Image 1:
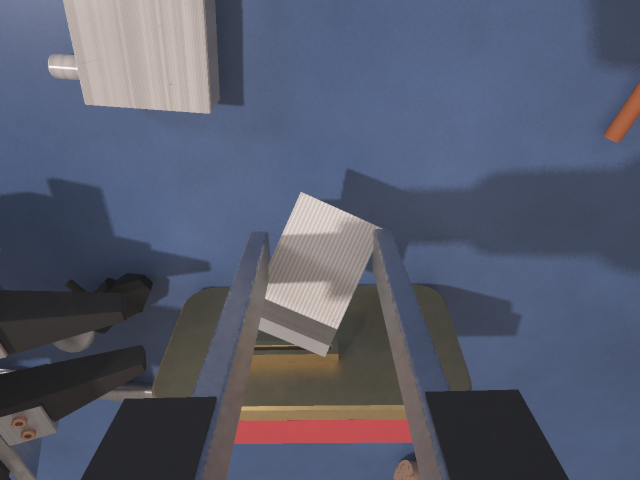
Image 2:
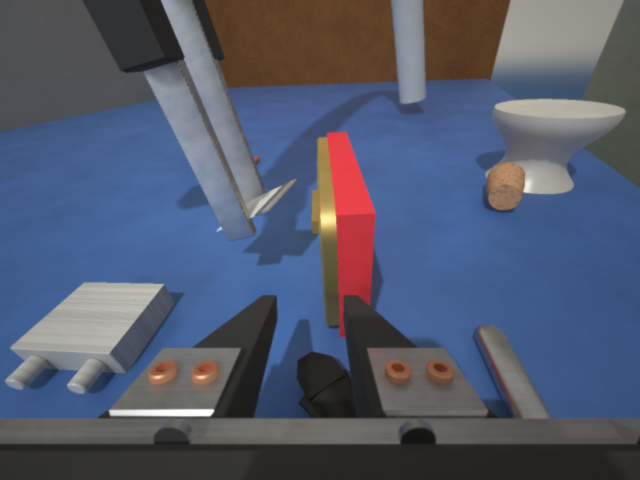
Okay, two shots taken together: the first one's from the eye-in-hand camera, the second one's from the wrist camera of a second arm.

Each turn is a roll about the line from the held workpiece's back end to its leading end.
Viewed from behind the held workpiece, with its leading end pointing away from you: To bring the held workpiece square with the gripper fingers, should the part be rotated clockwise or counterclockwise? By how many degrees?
4.8 deg clockwise
